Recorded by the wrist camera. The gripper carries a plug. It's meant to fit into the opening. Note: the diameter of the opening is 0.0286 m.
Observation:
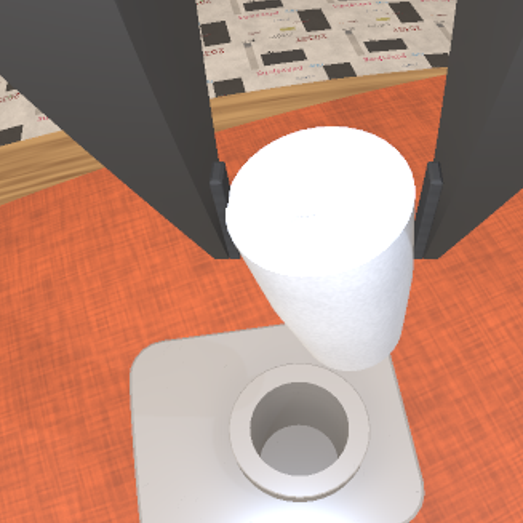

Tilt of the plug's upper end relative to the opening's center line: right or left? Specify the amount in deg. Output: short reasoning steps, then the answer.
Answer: Bottom at [351, 323]
30 mm back along its center line: [332, 250]
If it were straight, that would be at [366, 247]
The difference has a component of 33.3 px left
At about 5.61 px/mm, that's 33.3 / 5.61 = 5.9 mm
Its upper end leans asin(5.9 / 30) = 11° that way, so its bottom points right
Answer: 11° left
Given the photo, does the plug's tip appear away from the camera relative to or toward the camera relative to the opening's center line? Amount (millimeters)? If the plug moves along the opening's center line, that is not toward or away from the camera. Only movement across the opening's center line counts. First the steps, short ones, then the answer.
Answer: Bottom at [351, 323], opening at [299, 427]
Gap along the axis ≈ 44.5 mm
Pushed straight in, it lands at [338, 390]
Its miss has a component of 41.4 px away from the camera
Scale that way ≈ 3.23 px/mm
Offset = 41.4 / 3.23 = 12.8 mm
Answer: 12.8 mm away
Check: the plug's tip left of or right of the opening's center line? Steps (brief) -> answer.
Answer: Bottom at [351, 323], opening at [299, 427]
Gap along the axis ≈ 44.5 mm
Pushed straight in, it lands at [338, 390]
Its miss has a component of 34.0 px right
Scale that way ≈ 3.43 px/mm
Offset = 34.0 / 3.43 = 9.9 mm
Answer: Right
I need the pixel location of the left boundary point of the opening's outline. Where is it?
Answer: [250, 421]
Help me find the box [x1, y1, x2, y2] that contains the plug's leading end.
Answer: [301, 280, 402, 370]
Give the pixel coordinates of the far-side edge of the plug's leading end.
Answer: [355, 279]
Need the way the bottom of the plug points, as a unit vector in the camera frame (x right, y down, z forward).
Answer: [0.15, 0.52, 0.84]
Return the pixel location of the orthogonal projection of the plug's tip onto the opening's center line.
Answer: [300, 371]
